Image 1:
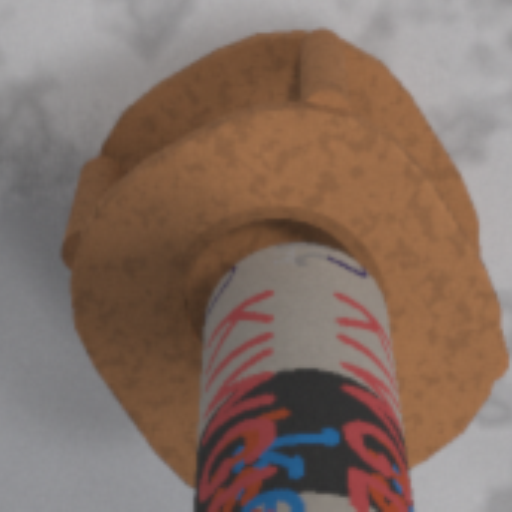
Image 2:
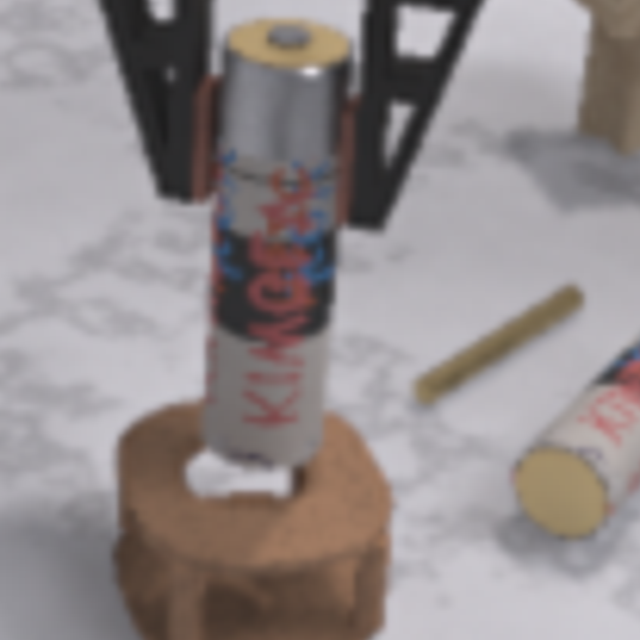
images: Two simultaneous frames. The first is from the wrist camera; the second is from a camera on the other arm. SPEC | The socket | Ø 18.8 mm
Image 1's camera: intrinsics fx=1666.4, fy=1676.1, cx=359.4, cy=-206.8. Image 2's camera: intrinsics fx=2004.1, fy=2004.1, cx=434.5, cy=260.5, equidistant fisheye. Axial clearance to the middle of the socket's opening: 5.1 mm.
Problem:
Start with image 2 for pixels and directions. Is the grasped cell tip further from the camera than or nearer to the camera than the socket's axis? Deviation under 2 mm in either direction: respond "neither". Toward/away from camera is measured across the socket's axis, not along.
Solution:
neither
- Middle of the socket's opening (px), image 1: (276, 307)
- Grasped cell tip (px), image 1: (296, 324)
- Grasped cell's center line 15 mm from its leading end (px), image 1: (299, 413)
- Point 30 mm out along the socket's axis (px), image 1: (276, 493)
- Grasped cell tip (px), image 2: (262, 437)
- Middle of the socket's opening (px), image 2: (246, 466)
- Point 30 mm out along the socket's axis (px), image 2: (255, 296)
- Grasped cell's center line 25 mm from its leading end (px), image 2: (271, 295)
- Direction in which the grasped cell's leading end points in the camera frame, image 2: [-0.10, 0.87, 0.48]
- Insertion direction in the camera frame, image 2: [-0.09, 0.87, 0.48]
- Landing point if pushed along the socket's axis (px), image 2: (260, 465)
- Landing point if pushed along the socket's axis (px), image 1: (295, 298)
